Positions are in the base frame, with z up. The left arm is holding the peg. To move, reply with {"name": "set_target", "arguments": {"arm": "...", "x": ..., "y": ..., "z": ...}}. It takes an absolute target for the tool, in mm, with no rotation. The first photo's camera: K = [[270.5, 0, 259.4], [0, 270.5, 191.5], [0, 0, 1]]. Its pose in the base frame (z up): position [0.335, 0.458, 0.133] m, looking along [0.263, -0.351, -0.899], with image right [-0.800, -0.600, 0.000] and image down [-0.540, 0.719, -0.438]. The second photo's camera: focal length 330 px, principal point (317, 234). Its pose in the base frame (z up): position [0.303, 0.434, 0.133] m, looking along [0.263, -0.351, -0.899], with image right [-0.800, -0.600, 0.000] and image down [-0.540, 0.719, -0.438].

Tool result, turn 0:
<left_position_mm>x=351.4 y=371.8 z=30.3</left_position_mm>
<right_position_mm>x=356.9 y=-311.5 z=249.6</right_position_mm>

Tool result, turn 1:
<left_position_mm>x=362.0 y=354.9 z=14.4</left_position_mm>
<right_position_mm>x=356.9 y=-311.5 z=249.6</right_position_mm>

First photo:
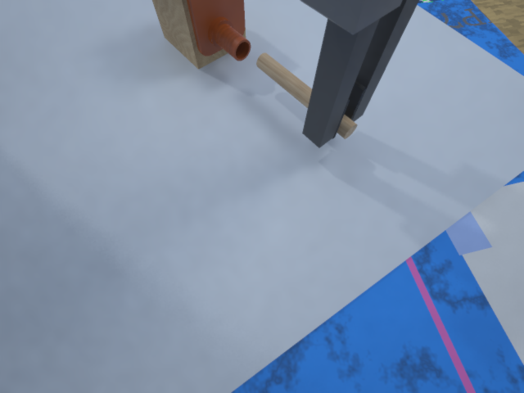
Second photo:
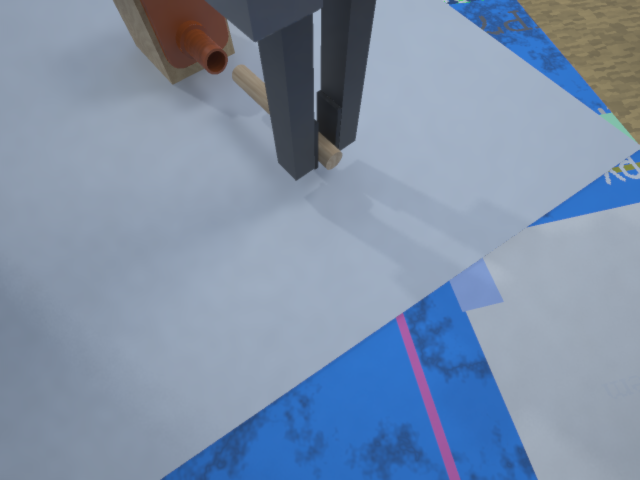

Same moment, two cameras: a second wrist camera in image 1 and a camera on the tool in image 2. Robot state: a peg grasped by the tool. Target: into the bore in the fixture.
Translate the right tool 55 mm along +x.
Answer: {"name": "set_target", "arguments": {"arm": "right", "x": 411.9, "y": -311.5, "z": 249.6}}

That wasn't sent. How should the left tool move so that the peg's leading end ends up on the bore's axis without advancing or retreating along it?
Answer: {"name": "set_target", "arguments": {"arm": "left", "x": 363.1, "y": 359.8, "z": 16.1}}

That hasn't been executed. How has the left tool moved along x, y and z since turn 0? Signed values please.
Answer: x=10.6 y=-16.9 z=-15.9
